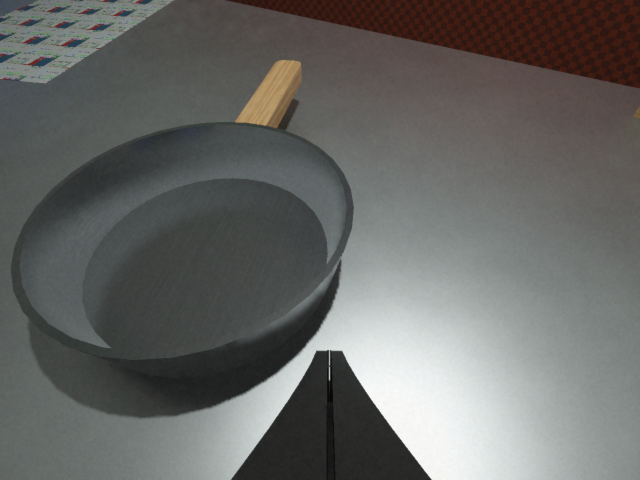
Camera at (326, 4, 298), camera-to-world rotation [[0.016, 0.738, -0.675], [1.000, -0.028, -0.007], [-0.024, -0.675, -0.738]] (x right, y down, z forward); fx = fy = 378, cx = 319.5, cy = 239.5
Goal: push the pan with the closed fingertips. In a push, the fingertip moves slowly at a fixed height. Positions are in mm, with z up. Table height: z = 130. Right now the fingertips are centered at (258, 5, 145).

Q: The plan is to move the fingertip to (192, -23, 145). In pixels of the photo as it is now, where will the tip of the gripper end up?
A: (273, 249)

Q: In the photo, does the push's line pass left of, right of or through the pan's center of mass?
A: Right of it

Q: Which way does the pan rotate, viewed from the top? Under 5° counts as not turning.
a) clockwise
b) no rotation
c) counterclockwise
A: c
